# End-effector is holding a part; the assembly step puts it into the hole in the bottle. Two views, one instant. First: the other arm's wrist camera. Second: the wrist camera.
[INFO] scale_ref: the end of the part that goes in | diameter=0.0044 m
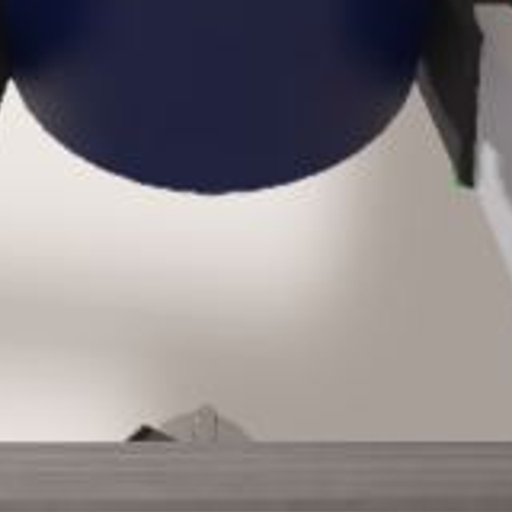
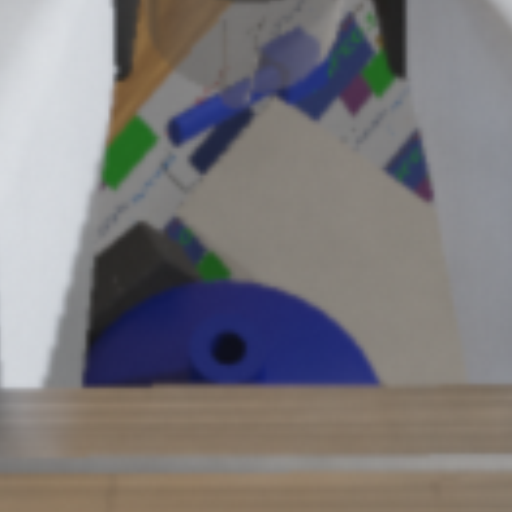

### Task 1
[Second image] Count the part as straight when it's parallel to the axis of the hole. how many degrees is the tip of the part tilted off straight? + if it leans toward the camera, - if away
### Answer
-3°
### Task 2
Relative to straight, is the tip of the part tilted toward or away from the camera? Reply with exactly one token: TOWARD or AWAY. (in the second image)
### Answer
AWAY
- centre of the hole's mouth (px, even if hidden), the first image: x=211, y=164
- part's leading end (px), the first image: x=206, y=414
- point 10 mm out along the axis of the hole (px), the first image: x=210, y=209
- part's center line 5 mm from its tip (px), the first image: x=205, y=429
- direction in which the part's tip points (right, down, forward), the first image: [0.06, -0.73, -0.69]
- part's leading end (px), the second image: x=235, y=96
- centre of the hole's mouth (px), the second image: x=228, y=348
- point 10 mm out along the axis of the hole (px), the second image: x=228, y=315
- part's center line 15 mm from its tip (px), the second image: x=240, y=27
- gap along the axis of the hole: 65 mm
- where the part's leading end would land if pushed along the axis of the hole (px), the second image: x=229, y=348
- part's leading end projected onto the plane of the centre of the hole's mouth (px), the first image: x=210, y=162
